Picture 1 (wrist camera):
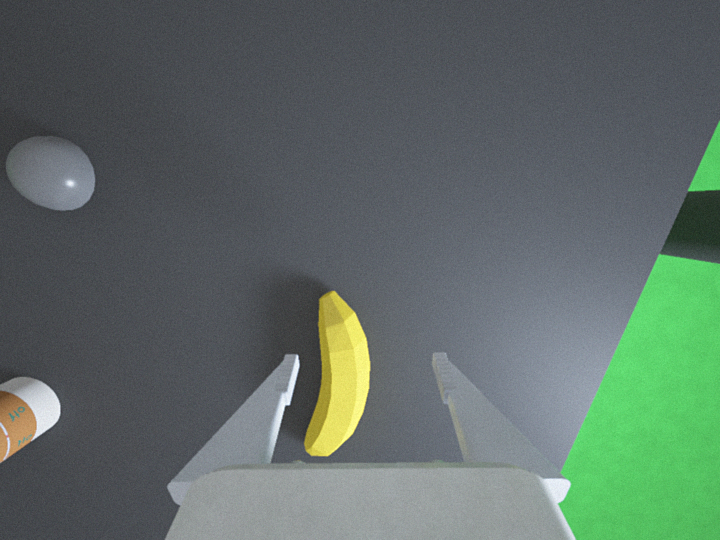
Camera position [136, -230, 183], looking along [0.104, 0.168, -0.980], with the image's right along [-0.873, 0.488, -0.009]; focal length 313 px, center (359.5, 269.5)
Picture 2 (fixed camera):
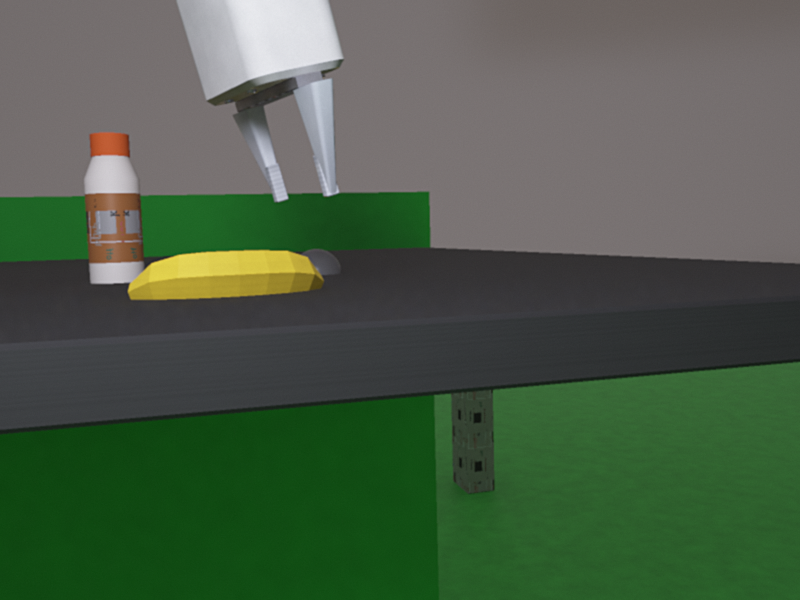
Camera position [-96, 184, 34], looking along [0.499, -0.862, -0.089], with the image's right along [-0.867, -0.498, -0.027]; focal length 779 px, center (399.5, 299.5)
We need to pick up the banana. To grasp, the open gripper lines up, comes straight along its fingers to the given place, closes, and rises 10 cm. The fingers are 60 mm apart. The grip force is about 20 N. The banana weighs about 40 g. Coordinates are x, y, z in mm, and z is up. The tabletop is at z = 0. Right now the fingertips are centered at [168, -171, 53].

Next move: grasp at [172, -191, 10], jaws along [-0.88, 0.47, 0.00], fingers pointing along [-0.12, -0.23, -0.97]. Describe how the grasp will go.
It slips out of the fingers as they lift.
